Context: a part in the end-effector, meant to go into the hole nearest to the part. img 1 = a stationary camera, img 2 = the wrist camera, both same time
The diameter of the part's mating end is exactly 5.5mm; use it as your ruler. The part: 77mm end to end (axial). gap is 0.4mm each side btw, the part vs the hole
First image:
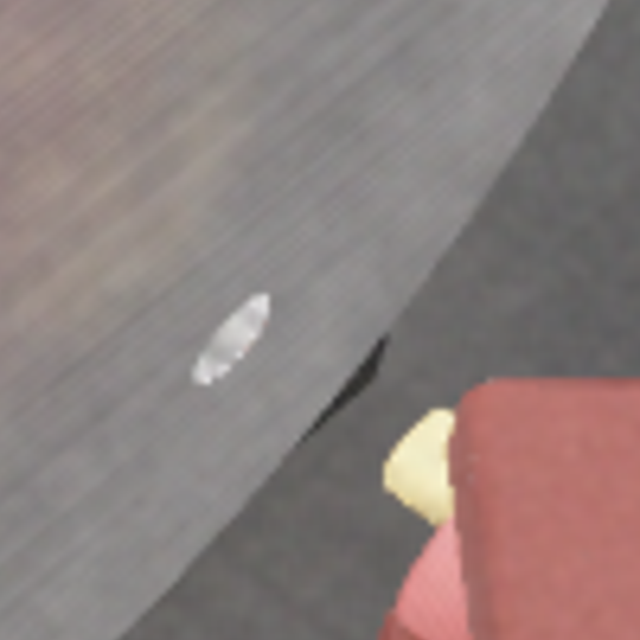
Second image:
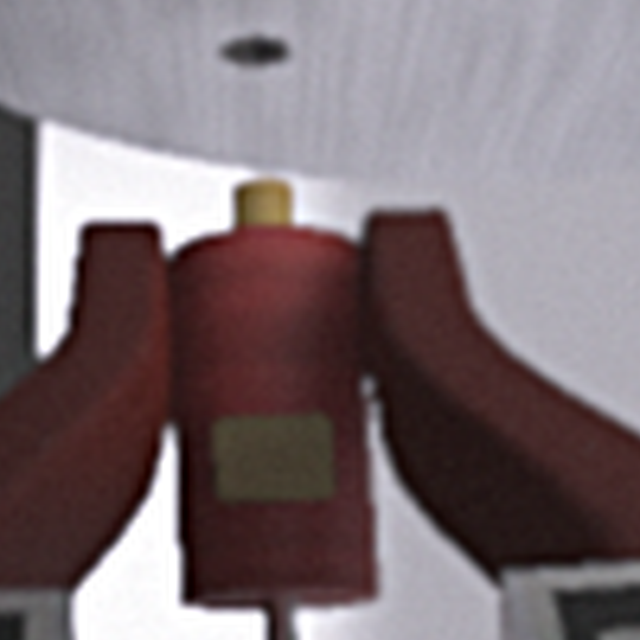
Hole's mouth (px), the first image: (233, 339)
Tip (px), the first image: (414, 446)
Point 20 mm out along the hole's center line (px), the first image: (508, 561)
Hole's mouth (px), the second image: (255, 52)
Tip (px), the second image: (261, 187)
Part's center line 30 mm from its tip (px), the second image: (276, 540)
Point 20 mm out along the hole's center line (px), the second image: (264, 275)
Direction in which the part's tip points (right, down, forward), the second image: [-0.04, -0.90, 0.44]
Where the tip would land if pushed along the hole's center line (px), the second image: (256, 61)
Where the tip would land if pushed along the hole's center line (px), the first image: (256, 319)
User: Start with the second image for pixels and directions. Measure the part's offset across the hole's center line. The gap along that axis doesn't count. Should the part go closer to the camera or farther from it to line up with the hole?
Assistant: Closer
